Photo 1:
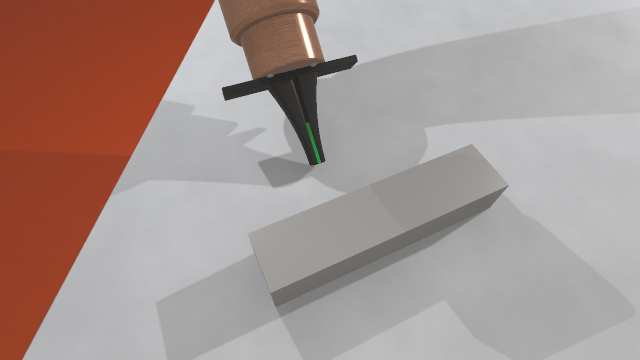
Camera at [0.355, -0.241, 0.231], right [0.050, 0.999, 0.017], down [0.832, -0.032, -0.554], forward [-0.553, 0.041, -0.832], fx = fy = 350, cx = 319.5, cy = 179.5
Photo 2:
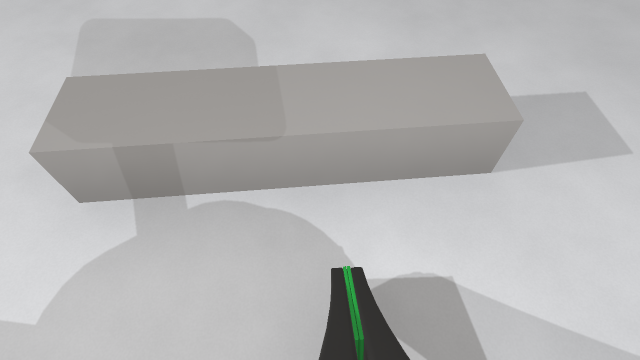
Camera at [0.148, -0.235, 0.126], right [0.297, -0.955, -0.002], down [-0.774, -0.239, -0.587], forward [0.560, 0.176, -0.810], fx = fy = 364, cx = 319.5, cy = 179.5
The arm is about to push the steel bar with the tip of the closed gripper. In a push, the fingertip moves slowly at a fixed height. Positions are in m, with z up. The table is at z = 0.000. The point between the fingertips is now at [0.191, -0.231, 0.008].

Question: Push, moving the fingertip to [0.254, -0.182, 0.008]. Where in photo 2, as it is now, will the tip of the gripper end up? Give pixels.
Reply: [277, 122]

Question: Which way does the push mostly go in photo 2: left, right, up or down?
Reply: up

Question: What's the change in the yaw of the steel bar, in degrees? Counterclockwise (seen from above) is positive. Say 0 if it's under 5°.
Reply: 0

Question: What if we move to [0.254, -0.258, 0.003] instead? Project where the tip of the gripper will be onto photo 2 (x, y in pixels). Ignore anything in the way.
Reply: [445, 169]
